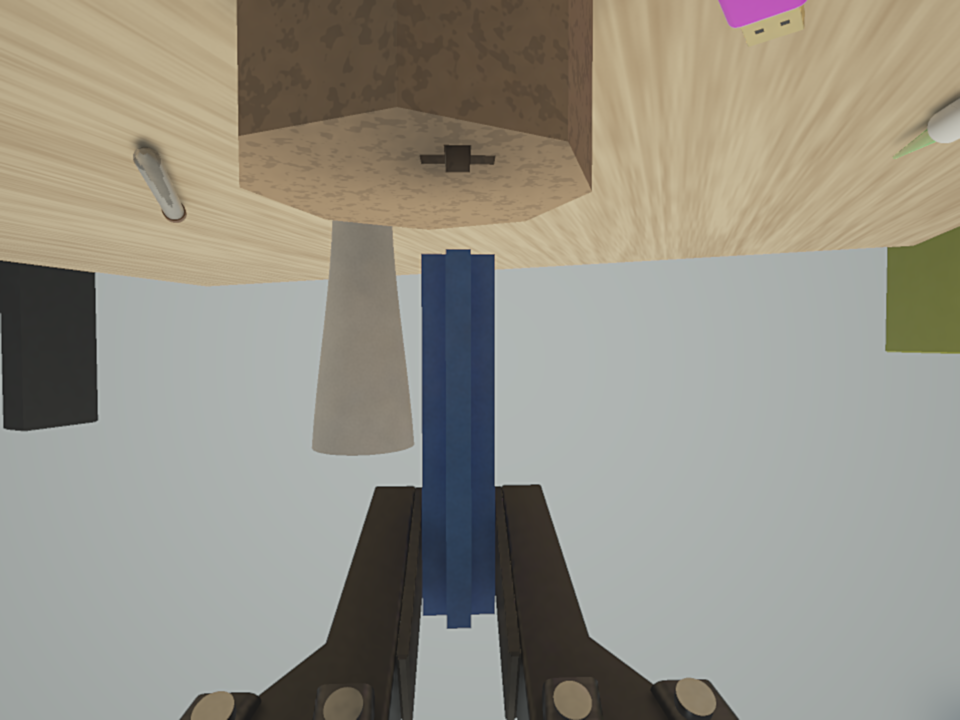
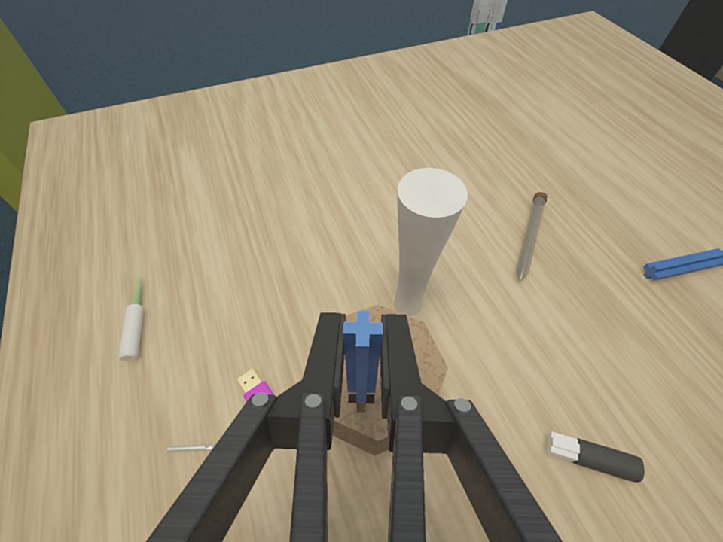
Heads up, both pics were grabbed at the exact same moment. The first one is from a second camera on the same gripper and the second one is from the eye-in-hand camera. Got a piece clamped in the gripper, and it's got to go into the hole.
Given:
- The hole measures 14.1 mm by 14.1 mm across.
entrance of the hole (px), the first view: (457,159)
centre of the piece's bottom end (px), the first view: (458,256)
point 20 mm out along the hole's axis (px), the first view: (457,266)
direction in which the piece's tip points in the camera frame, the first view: [0.00, -1.00, -0.02]
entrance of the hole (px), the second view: (361,398)
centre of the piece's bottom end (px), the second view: (361,388)
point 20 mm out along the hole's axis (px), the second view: (361,387)
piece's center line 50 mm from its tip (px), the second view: (362,348)
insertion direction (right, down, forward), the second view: [-0.01, 0.56, 0.83]
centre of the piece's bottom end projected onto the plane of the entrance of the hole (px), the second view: (361,398)
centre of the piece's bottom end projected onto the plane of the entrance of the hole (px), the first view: (458,159)
